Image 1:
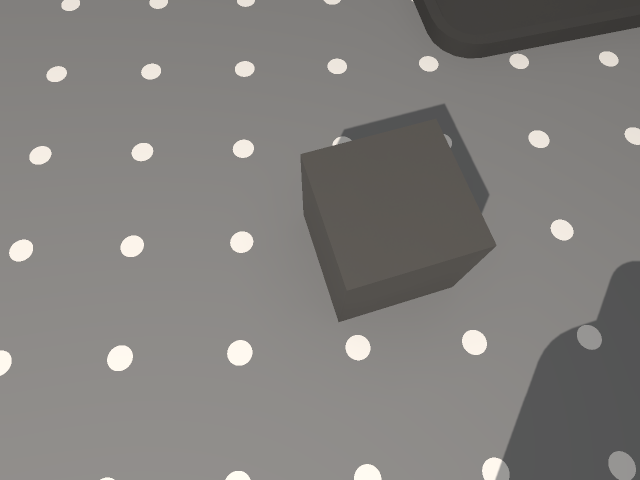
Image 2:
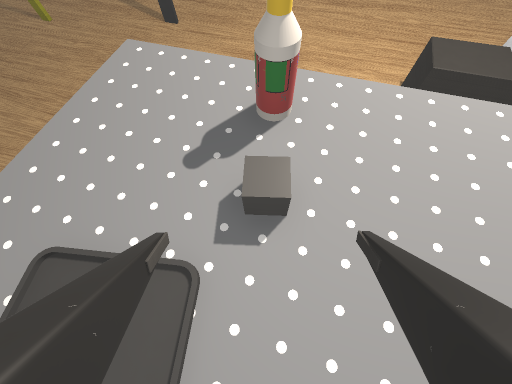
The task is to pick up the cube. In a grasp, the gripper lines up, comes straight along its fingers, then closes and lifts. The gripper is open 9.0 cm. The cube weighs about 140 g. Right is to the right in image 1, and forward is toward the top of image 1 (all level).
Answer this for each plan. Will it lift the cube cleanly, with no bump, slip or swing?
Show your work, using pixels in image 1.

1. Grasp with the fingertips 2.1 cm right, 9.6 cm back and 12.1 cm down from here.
Open fingertips: [252, 241] and [479, 166]
Their height above the table: 4.6 cm
Way in: clear.
The fingers overlap it by 1.5 cm from their tips.
Width at the pads: 5.2 cm
Once gripped, the pads press on it head-on.
Weight: about 140 g
Center of mass: [384, 227]
The pads can hold that.
Answer: Yes
